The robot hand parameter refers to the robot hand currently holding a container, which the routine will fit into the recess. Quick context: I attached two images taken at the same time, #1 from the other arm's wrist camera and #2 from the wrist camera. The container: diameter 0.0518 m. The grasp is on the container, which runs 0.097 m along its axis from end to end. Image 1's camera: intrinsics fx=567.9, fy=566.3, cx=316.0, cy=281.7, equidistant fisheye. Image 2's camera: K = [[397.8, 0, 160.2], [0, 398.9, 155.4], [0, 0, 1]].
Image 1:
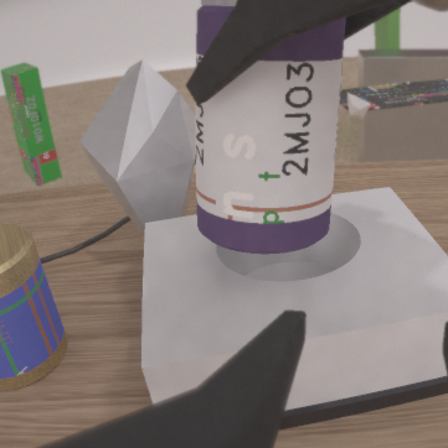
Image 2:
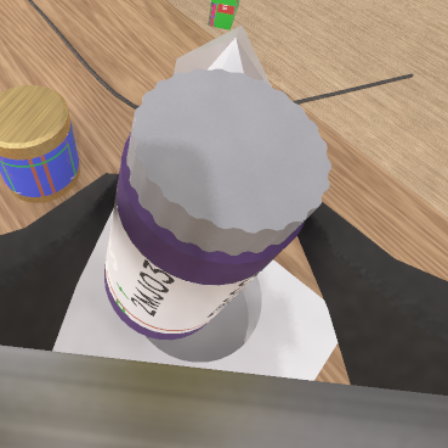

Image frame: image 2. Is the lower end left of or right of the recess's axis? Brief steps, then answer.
Lower end at [163, 276], recess at [195, 289]
Gap along the axis ≈ 13.7 mm
Pushed straight in, it lands at [162, 287]
Its miss has a component of 32.3 px left
Scale that way ≈ 2.18 px/mm
Offset = 32.3 / 2.18 = 14.8 mm
=> Left
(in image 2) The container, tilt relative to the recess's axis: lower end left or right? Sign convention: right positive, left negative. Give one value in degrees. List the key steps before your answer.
Lower end at [163, 276]
50 mm back along its center line: [189, 225]
If it were straight, that would be at [169, 220]
The difference has a component of 20.8 px right
At about 2.99 px/mm, that's 20.8 / 2.99 = 7.0 mm
Its upper end leans asin(7.0 / 50) = 8° that way, so its lower end points left
=> -8
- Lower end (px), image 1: [263, 227]
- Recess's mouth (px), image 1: [288, 240]
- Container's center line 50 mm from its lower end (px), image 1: [267, 101]
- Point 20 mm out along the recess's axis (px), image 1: [285, 198]
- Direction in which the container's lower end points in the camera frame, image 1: [-0.06, 0.87, 0.48]
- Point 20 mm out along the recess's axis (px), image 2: [200, 272]
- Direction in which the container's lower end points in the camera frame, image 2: [-0.17, 0.58, 0.80]
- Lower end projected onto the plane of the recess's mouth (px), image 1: [266, 256]
